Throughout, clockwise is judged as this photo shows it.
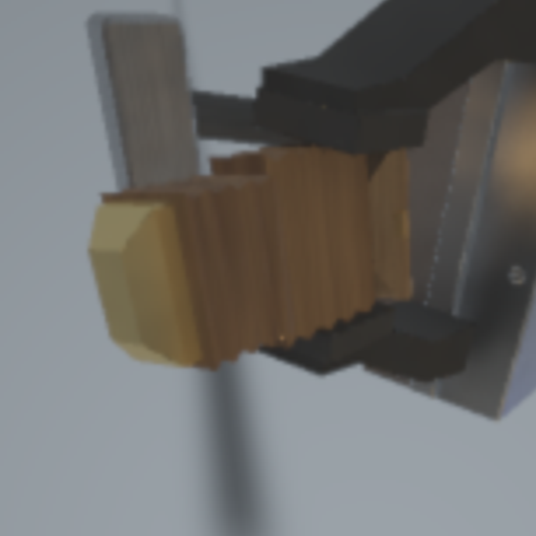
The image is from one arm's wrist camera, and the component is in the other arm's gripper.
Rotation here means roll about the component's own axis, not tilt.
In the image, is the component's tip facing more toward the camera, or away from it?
toward
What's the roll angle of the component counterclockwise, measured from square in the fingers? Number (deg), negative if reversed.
13
